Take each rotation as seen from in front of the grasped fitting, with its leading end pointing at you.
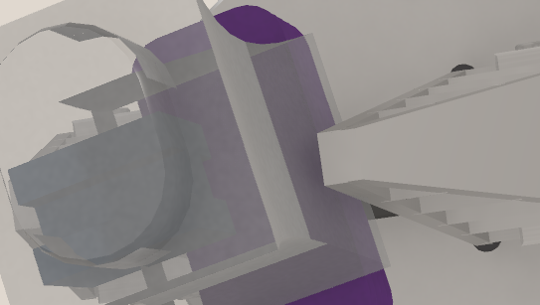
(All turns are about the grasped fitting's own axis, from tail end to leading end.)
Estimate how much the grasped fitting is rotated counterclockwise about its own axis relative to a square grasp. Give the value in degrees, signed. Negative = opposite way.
+11.8
